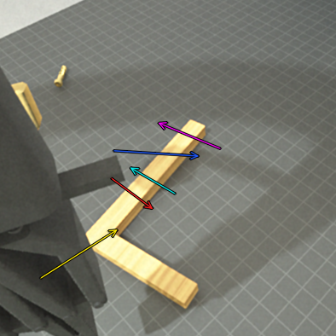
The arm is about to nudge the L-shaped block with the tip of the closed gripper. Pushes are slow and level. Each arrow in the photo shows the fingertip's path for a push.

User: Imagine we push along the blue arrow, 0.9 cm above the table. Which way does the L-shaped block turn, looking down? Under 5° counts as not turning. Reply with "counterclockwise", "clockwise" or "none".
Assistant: clockwise
